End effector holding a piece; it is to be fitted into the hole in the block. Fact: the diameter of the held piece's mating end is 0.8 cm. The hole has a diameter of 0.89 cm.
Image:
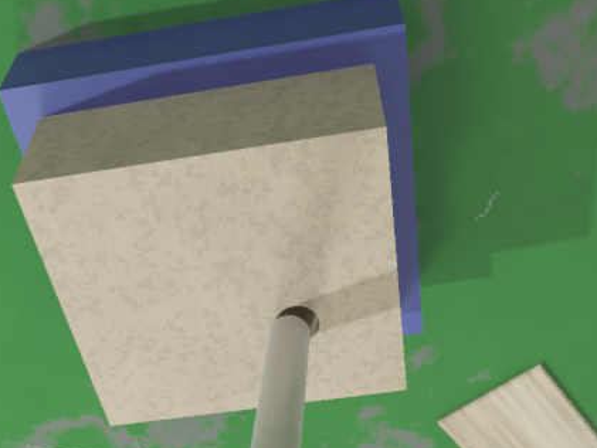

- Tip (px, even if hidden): (290, 331)
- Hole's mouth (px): (297, 324)
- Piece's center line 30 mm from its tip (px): (279, 417)
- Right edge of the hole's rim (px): (319, 323)
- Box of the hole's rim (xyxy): [275, 305, 319, 342]
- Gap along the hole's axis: 3 mm
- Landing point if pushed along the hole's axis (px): (290, 323)
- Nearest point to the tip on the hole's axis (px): (297, 332)

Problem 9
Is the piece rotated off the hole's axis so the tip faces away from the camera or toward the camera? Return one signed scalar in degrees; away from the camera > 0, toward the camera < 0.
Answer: 8

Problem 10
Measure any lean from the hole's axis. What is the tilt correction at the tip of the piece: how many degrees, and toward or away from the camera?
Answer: 8° toward the camera

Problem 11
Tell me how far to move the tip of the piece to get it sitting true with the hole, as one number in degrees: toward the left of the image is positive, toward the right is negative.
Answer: 4°

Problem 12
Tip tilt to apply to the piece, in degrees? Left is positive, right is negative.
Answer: +4°

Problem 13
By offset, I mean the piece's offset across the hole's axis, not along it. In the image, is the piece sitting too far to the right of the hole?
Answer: No

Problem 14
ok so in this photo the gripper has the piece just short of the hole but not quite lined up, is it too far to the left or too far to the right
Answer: too far to the left
